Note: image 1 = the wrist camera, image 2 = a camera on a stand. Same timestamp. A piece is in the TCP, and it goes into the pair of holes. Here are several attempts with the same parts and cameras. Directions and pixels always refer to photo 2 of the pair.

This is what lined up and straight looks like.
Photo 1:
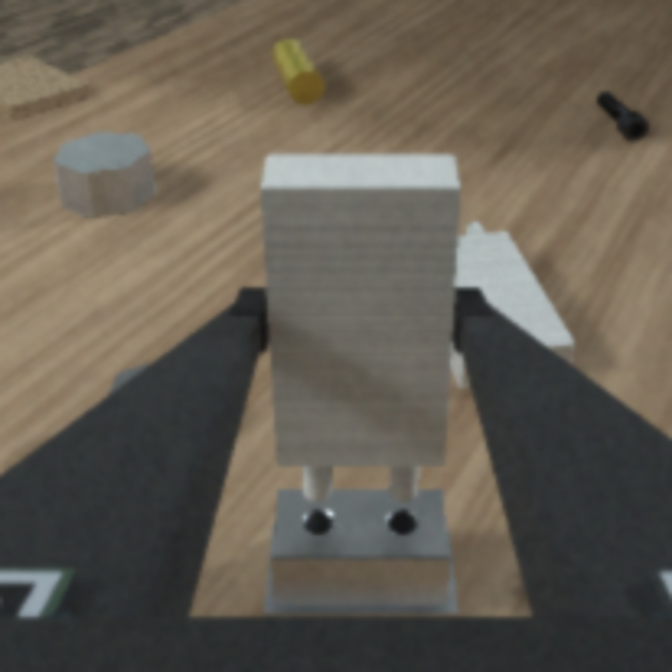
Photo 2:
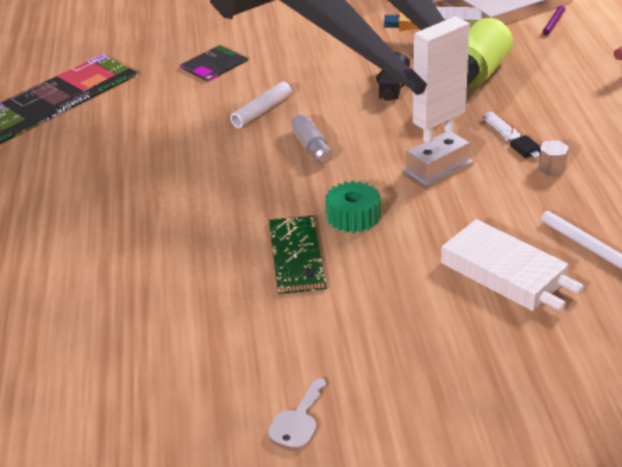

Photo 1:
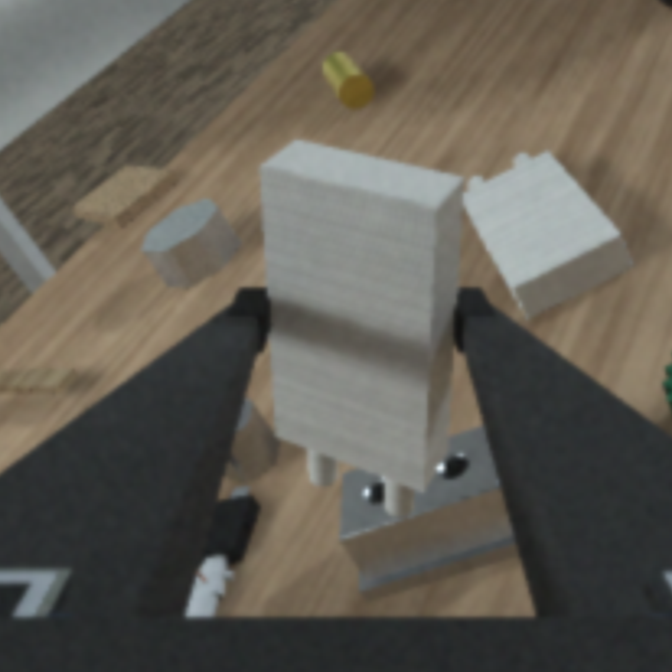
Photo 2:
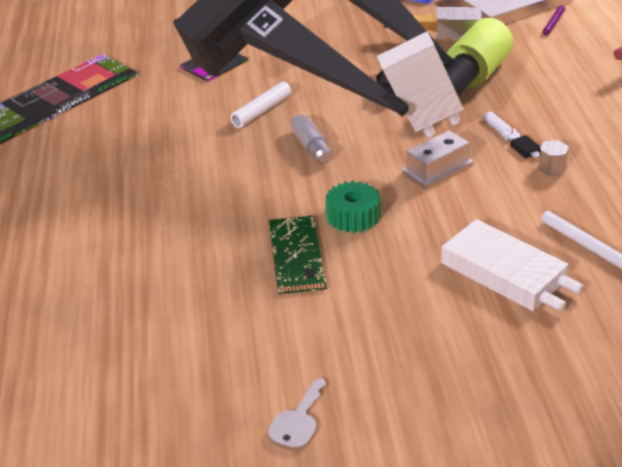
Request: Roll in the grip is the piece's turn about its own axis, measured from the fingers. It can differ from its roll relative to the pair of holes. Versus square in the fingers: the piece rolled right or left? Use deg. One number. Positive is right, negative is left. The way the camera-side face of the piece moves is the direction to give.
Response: -27
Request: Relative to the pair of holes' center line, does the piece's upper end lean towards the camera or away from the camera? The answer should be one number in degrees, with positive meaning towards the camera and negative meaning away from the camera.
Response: 18
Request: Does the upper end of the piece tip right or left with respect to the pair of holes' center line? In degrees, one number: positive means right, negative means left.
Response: -18
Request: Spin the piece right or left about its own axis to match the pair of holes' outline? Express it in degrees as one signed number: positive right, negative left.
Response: 26
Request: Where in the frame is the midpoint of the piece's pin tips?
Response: (442, 127)
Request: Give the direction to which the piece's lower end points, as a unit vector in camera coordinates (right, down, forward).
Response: [0.39, 0.58, 0.72]

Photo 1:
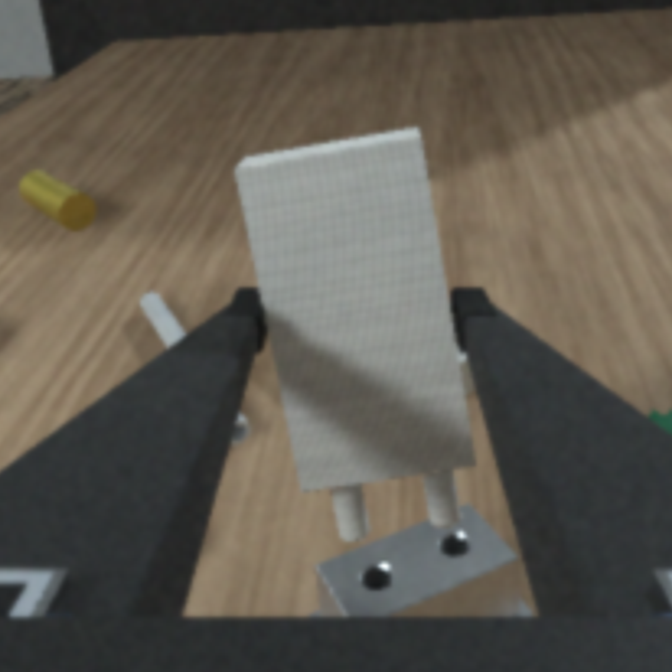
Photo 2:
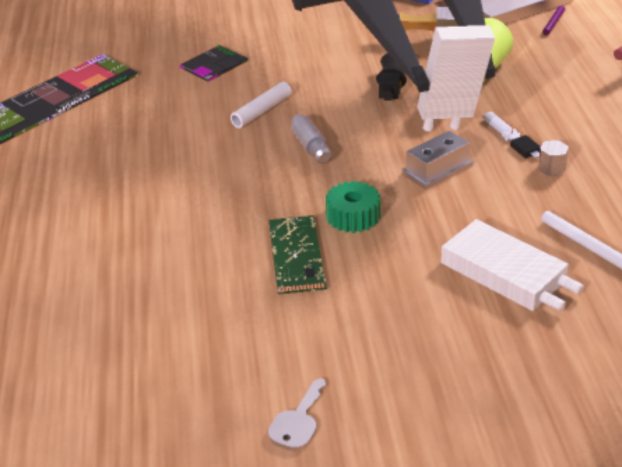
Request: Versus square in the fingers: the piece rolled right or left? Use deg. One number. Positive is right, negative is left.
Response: -2
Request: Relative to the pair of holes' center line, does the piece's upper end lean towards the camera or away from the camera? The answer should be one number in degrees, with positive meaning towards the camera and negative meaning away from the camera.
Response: 8
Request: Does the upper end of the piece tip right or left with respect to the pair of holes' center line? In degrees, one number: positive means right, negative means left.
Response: 9
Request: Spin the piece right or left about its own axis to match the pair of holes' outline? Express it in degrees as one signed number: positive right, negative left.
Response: 26
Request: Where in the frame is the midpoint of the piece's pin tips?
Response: (441, 128)
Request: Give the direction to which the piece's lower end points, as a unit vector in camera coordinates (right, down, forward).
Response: [-0.10, 0.71, 0.70]

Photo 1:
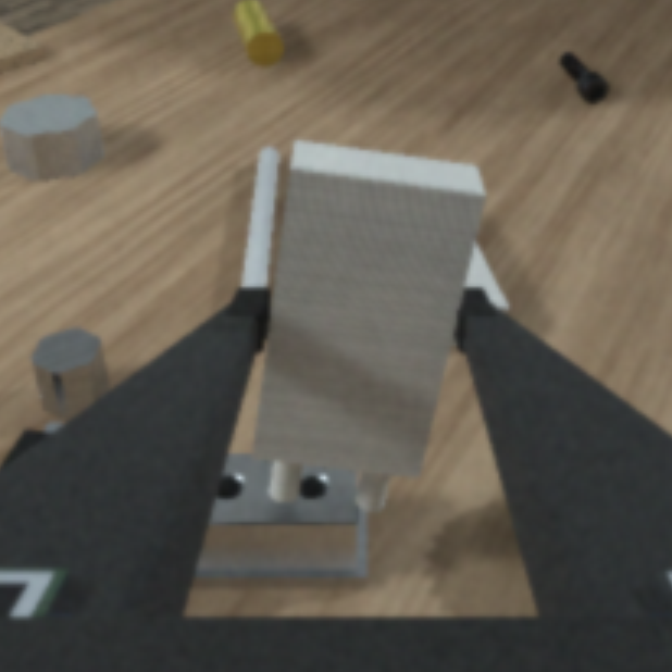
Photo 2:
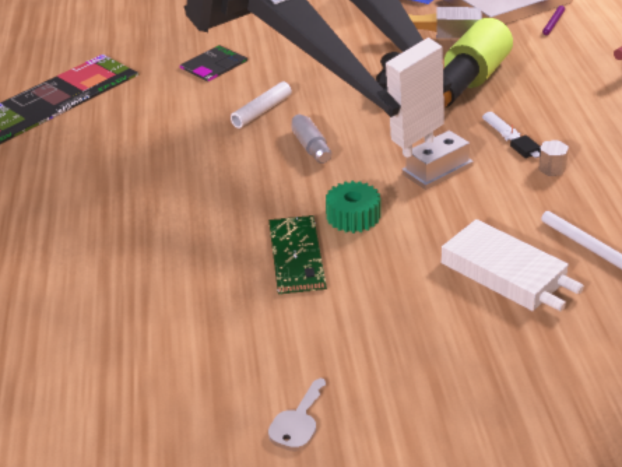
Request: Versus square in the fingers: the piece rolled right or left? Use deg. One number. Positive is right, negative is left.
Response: 0
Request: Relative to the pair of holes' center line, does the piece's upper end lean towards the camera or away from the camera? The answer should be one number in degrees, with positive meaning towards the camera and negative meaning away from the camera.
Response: 10
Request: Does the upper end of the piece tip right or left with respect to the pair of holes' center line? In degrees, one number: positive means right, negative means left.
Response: -3
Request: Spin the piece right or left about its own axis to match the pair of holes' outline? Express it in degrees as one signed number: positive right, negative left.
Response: 0
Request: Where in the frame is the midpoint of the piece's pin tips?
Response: (418, 147)
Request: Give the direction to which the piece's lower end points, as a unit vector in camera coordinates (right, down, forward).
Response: [0.11, 0.71, 0.70]

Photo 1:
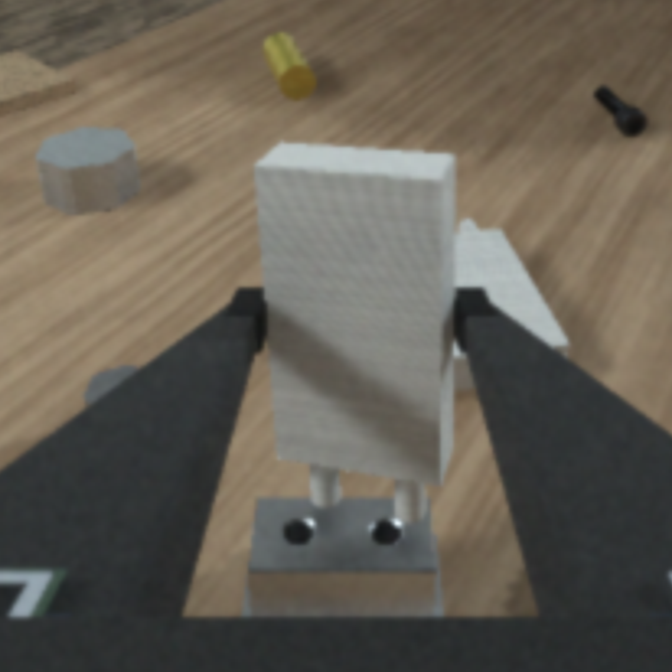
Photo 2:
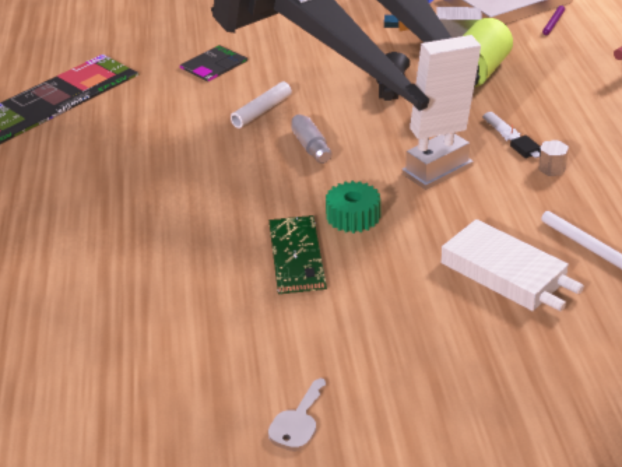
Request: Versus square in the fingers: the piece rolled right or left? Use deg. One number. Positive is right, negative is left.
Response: -16
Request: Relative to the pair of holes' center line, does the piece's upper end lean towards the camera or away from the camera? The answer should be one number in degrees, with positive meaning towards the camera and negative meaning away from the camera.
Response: 3
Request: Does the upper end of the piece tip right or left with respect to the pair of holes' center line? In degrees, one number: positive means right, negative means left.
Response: 6
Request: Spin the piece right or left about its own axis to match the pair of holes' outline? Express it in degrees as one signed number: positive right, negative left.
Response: 16
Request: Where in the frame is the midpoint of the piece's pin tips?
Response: (435, 146)
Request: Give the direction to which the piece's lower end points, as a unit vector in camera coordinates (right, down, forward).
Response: [-0.05, 0.78, 0.63]
